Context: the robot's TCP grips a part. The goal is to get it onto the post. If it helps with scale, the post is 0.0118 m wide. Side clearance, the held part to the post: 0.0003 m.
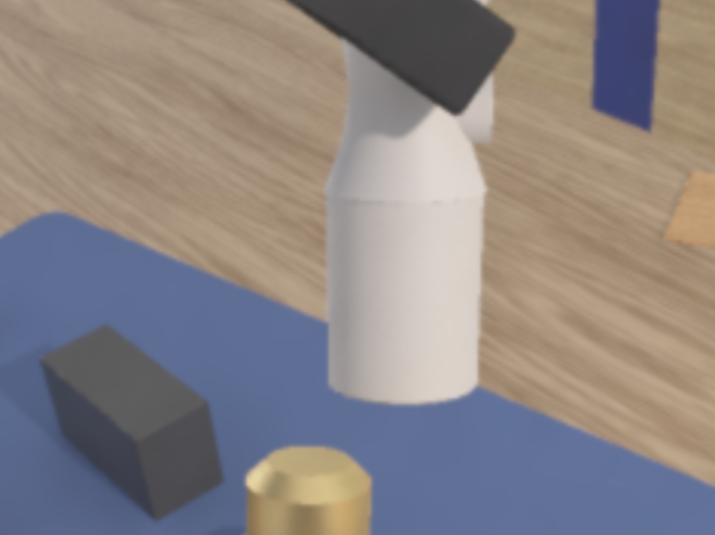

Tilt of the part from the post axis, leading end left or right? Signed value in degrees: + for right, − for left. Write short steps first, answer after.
Leading end at x=402, y=383
30 mm back along its center line: x=406, y=104
If it were straight, that would be at x=414, y=104
The difference has a component of 7.9 px left
At about 9.73 px/mm, that's 7.9 / 9.73 = 0.8 mm
Its rear end leans asin(0.8 / 30) = 2° that way, so its leading end points right
Answer: 2
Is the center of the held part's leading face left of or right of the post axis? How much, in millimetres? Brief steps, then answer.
Leading end at x=402, y=383, post at x=309, y=460
Gap along the axis ≈ 0.4 mm
Pushed straight on, it lands at x=401, y=386
Its miss has a component of 89.5 px right
Scale that way ≈ 9.81 px/mm
Offset = 89.5 / 9.81 = 9.1 mm
Answer: Right, 9.1 mm
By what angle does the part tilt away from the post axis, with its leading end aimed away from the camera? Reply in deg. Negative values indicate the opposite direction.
-1
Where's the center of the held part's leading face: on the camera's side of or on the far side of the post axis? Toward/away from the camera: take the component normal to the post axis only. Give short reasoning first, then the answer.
Leading end at x=402, y=383, post at x=309, y=460
Gap along the axis ≈ 0.4 mm
Pushed straight on, it lands at x=401, y=386
Its miss has a component of 76.4 px away from the camera
Scale that way ≈ 3.19 px/mm
Offset = 76.4 / 3.19 = 23.9 mm
Answer: Far side
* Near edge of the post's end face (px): x=307, y=476
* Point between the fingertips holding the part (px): x=450, y=56
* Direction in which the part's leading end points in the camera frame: [0.01, 0.95, 0.31]
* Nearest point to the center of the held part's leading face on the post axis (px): x=309, y=456
